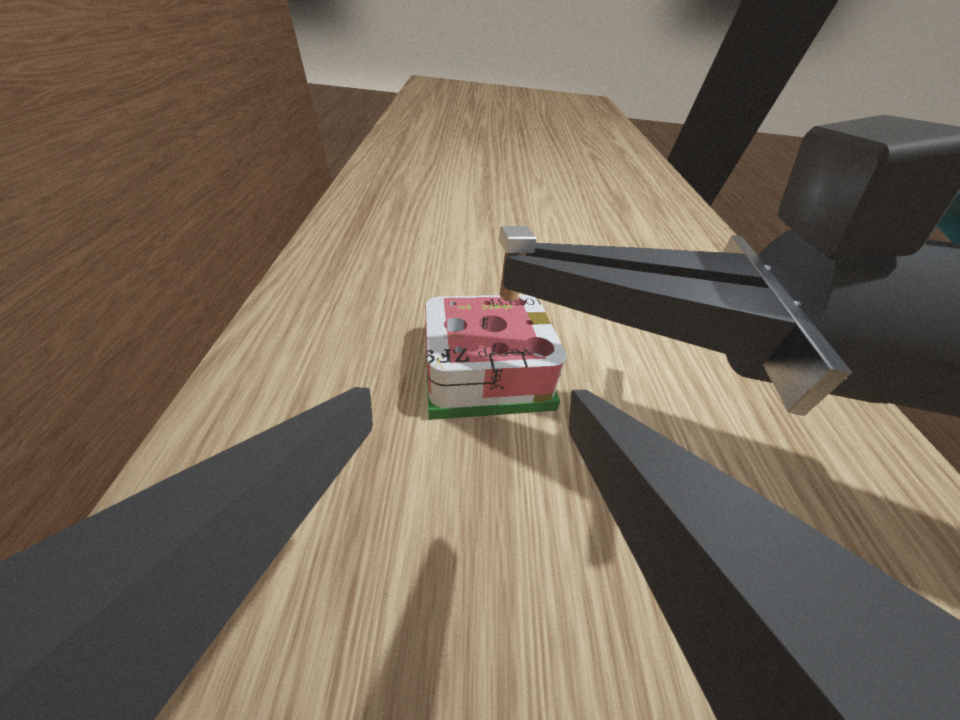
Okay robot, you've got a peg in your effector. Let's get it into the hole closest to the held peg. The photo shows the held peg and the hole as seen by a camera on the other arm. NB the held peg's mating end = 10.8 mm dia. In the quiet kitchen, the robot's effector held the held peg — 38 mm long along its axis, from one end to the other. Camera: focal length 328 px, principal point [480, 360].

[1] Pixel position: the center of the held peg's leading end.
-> [508, 297]
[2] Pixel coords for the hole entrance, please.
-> [500, 348]
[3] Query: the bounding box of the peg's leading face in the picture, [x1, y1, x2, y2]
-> [502, 294, 514, 301]
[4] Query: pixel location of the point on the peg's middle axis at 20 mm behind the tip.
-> [513, 265]
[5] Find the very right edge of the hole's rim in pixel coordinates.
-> [509, 349]
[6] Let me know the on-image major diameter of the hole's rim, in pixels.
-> 18 px
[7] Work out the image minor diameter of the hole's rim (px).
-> 12 px
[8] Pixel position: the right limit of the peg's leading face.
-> [514, 298]
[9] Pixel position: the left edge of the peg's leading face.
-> [502, 296]
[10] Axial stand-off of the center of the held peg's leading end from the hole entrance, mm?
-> 39 mm
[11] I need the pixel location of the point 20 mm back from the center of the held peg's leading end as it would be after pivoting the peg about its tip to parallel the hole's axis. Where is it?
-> [513, 265]
